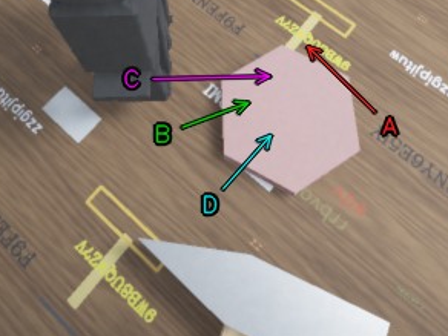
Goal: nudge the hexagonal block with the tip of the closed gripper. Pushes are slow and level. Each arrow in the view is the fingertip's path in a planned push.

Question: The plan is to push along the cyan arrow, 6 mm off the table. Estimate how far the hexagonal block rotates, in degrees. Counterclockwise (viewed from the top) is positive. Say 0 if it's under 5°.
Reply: 0
